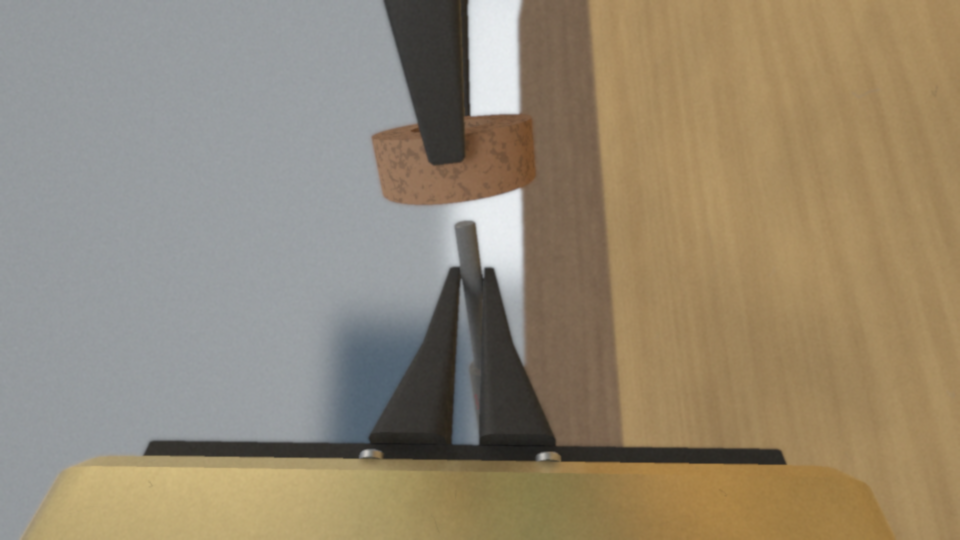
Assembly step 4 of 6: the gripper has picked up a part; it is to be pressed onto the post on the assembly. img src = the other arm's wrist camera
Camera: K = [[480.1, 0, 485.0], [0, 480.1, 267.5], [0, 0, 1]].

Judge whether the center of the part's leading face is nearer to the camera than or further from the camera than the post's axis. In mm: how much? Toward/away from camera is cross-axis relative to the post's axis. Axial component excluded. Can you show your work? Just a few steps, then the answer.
Leading end at (459, 183), post at (464, 222)
Gap along the axis ≈ 17.3 mm
Pushed straight on, it lands at (469, 258)
Its miss has a component of 35.6 px nearer to the camera
Scale that way ≈ 1.28 px/mm
Offset = 35.6 / 1.28 = 27.8 mm
Final answer: 27.8 mm nearer
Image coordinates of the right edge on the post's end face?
(474, 221)
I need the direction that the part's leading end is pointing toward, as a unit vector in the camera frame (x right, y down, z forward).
[0.11, 0.92, 0.39]
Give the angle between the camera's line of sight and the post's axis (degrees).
73
